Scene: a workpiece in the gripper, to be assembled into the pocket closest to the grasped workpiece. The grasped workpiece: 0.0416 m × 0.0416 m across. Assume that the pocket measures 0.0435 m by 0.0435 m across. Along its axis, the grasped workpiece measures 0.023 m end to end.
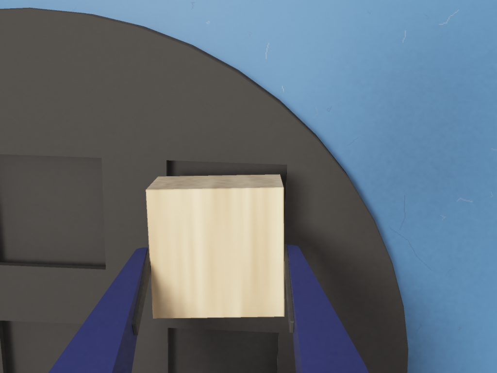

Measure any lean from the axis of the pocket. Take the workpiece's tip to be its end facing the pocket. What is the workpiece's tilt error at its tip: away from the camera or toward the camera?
The tip is off by 4° away from the camera.

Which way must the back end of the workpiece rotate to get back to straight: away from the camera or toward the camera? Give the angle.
Away from the camera, 4°

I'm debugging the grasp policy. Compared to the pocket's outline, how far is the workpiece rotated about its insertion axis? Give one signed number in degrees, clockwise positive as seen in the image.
-3°

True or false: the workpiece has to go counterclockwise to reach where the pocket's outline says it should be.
False.

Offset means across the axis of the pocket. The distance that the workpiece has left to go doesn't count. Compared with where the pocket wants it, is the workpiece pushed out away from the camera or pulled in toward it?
Pushed out

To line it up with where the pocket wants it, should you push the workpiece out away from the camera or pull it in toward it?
Pull in

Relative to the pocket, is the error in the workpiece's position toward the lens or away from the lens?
Away from the lens
